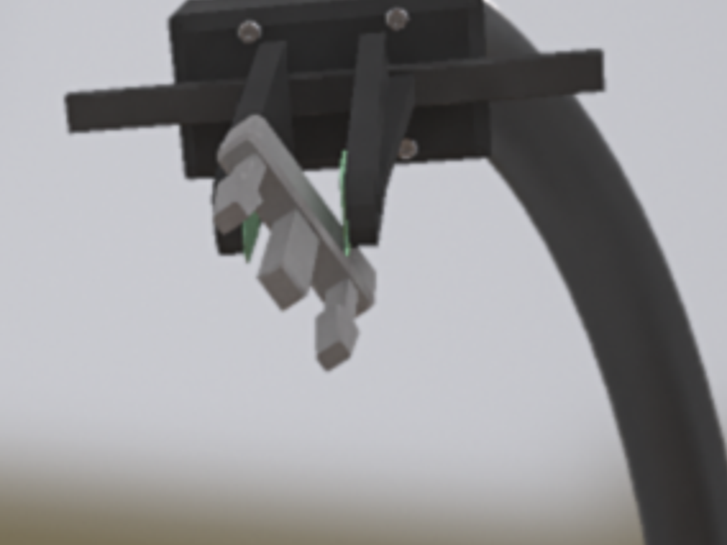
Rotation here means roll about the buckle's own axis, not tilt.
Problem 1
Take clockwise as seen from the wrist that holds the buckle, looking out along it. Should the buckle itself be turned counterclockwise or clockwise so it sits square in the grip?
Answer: Counterclockwise

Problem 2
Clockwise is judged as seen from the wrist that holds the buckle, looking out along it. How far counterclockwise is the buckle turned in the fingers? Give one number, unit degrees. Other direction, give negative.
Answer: -31

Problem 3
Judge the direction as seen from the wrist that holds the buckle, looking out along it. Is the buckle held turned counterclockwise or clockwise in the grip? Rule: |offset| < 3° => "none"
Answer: Clockwise
